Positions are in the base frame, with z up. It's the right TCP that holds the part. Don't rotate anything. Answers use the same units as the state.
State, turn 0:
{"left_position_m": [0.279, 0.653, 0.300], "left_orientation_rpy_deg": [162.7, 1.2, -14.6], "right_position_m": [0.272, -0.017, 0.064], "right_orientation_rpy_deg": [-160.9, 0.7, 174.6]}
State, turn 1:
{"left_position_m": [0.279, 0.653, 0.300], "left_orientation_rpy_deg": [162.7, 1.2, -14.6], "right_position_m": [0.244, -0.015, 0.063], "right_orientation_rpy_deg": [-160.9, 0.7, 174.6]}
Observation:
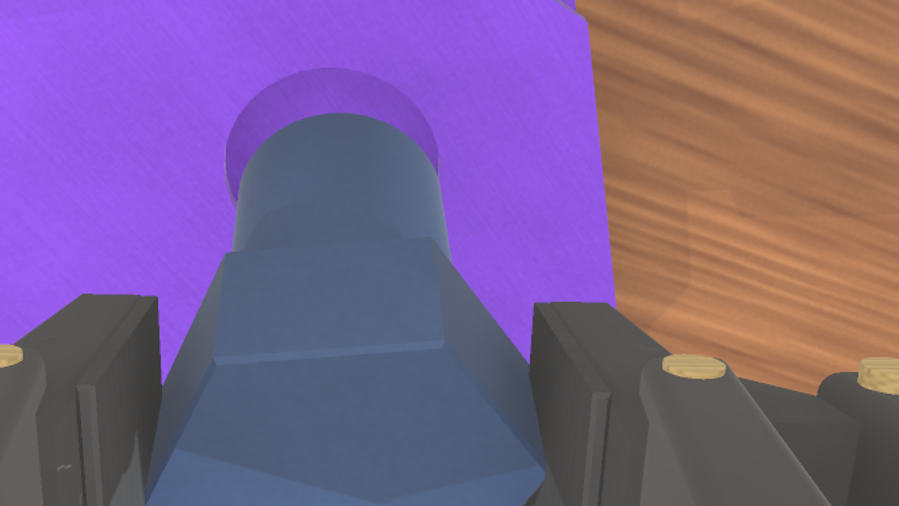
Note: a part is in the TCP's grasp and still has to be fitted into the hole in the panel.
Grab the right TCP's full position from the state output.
[0.244, -0.015, 0.063]
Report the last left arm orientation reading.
[162.7, 1.2, -14.6]
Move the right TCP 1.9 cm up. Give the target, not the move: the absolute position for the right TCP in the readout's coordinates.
[0.244, -0.015, 0.082]
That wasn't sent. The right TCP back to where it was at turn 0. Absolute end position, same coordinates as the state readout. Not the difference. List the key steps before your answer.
Now at [0.244, -0.015, 0.063]
Move by [0.028, -0.002, 0.001]
x: 0.244 + 0.028 = 0.272
y: -0.015 - 0.002 = -0.017
z: 0.063 + 0.001 = 0.064
Answer: [0.272, -0.017, 0.064]
